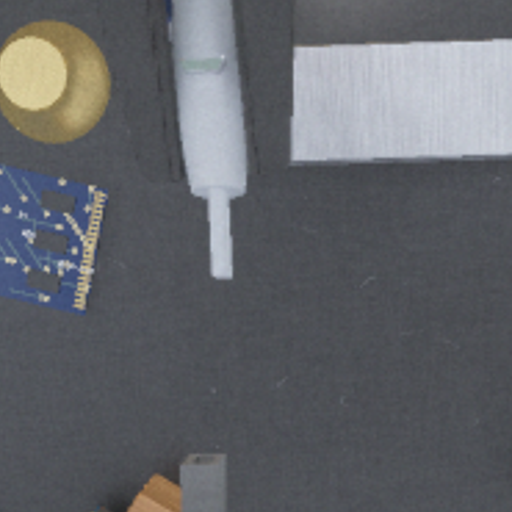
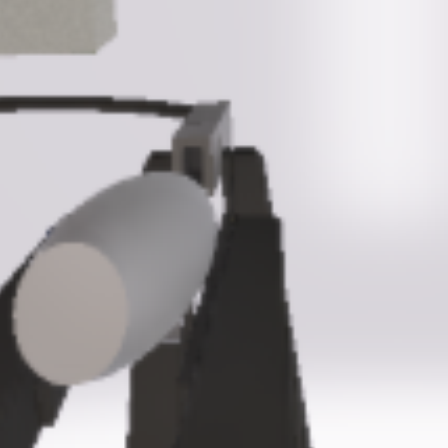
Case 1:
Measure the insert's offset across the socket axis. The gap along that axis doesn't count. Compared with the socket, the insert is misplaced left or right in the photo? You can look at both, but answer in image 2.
Right
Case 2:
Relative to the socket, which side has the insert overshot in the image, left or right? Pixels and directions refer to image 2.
Right
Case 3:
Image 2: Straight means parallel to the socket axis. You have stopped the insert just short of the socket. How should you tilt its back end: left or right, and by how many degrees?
Right, 3.0°
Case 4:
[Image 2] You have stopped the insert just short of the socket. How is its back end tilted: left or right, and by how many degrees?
Left, 3.0°
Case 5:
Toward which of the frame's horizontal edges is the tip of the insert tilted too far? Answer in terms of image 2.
Toward the bottom edge
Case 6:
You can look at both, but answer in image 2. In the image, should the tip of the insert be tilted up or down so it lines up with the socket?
up
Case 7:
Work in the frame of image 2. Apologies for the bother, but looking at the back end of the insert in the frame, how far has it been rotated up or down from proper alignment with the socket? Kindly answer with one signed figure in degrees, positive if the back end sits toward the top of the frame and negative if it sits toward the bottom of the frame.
+5.3°
